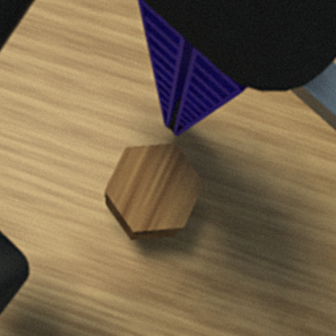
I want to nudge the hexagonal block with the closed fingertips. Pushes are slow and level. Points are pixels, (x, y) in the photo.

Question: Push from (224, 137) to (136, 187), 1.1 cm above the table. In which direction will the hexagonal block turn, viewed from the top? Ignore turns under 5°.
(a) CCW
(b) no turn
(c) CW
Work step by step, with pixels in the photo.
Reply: In the photo, it goes mostly left.
The center of mass is at (151, 194).
The push's line passes above the center of mass.
Pushing left, above the center of mass, turns it counterclockwise.
Answer: a
